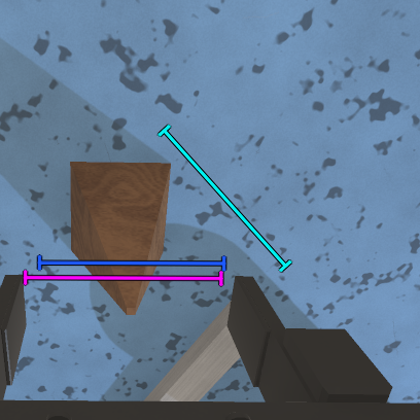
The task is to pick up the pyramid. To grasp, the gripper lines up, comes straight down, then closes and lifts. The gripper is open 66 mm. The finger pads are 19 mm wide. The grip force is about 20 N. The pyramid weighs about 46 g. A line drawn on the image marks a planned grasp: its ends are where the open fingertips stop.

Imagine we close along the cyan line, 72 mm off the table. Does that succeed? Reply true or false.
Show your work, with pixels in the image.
Open fingertips: (164, 130) and (285, 266)
Way in: clear.
Between the pads: nothing. They close 29 mm to the side of it.
Answer: false
